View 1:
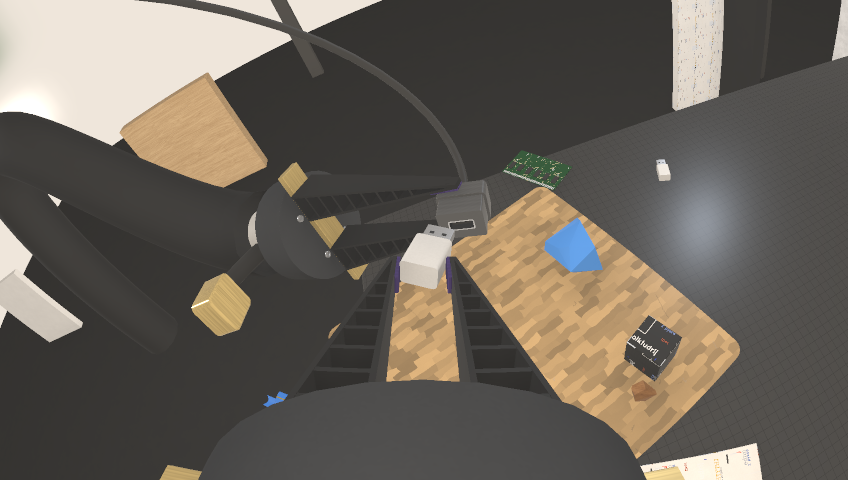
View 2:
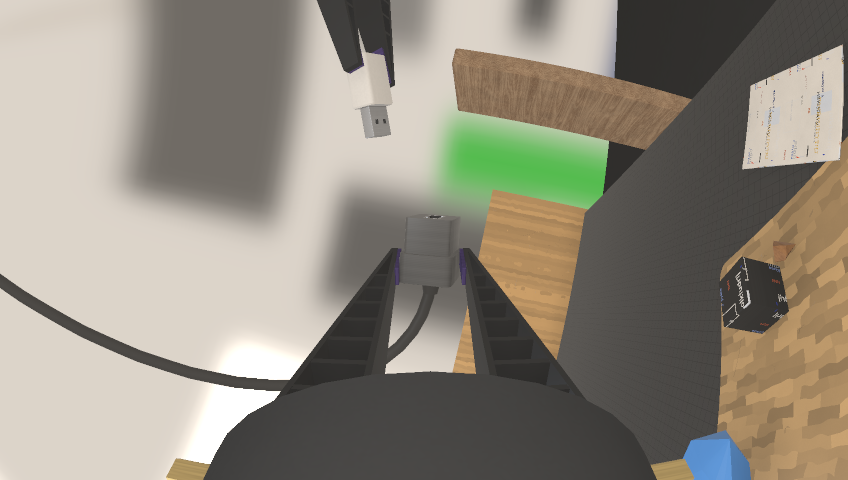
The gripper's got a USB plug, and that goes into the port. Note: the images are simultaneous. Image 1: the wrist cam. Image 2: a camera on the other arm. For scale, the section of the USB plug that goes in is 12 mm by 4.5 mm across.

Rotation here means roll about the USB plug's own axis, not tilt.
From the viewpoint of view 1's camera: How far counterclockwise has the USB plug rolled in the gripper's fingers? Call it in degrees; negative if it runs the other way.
-3

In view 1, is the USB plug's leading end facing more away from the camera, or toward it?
away
